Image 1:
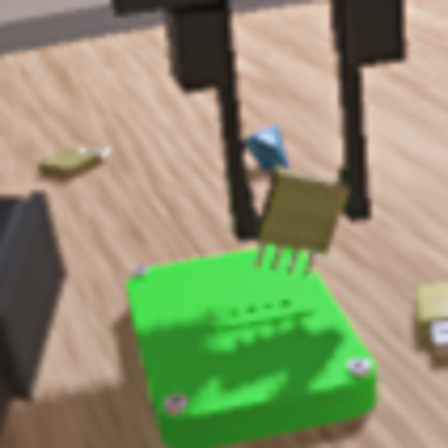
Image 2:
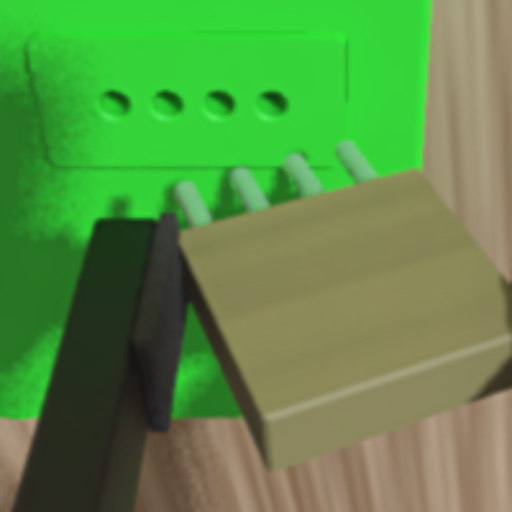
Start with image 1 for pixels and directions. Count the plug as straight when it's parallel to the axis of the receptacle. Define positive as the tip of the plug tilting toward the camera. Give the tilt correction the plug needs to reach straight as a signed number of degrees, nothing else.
-3
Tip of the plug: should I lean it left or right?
Right.
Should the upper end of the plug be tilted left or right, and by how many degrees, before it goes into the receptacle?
Left, 22 degrees
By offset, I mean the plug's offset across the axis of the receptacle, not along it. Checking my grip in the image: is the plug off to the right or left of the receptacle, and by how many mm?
Right, 8 mm
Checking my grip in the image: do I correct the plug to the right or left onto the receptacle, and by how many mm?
Left, 8 mm
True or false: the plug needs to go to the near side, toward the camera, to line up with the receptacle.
True
